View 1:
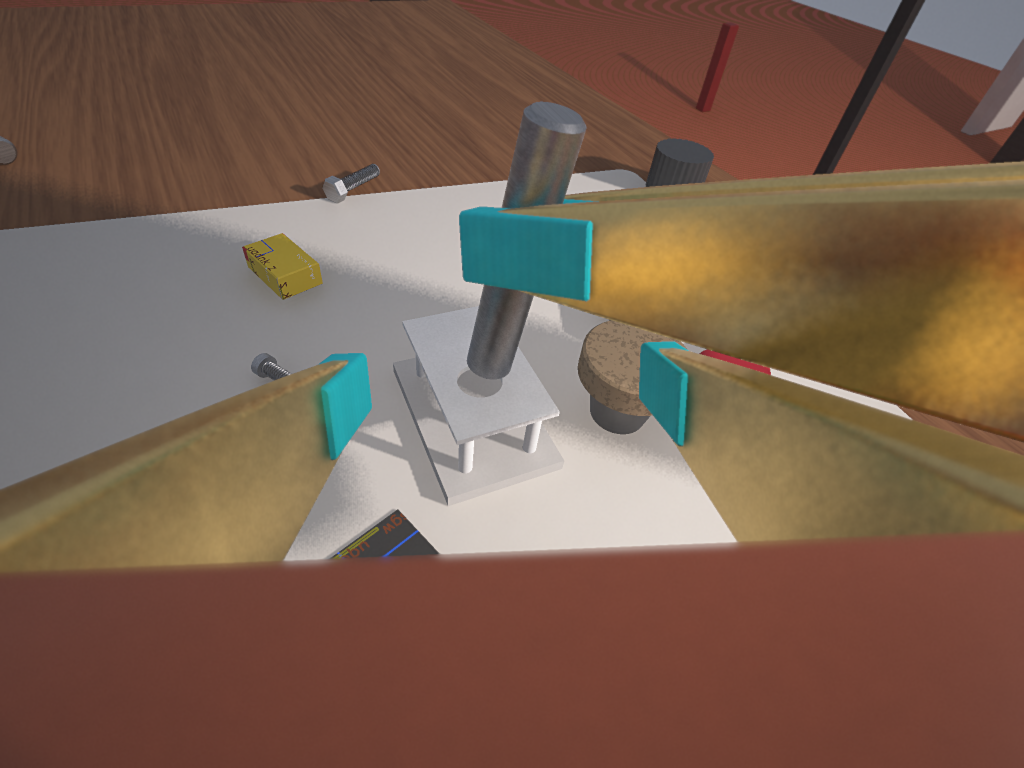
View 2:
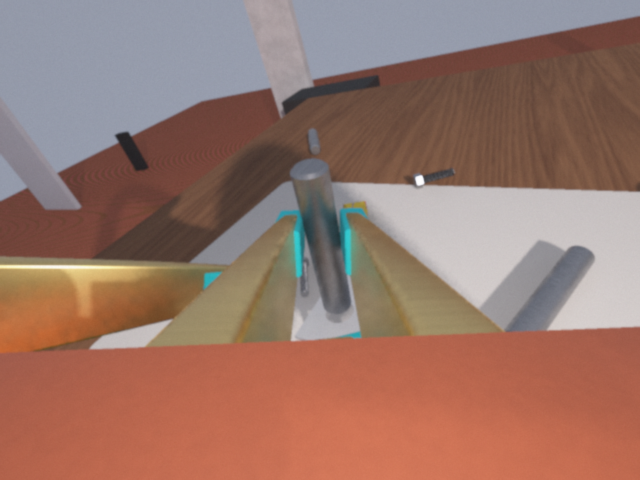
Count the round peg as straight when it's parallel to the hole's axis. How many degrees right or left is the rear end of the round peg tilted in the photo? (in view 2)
4° right.

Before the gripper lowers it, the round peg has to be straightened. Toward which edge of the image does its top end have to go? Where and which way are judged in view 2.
Left

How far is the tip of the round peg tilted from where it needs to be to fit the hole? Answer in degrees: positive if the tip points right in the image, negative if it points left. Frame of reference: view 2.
-4°

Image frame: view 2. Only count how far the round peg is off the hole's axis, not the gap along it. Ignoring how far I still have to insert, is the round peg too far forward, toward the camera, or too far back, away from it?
It's too far forward.

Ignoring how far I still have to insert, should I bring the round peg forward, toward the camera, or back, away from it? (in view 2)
I should bring it back.

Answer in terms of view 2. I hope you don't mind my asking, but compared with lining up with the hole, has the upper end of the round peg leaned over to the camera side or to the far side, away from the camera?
Camera side

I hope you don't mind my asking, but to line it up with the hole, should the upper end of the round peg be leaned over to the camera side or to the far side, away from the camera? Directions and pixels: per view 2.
Far side

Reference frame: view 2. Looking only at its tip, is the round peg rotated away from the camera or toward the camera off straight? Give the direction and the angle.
Away from the camera, 6°
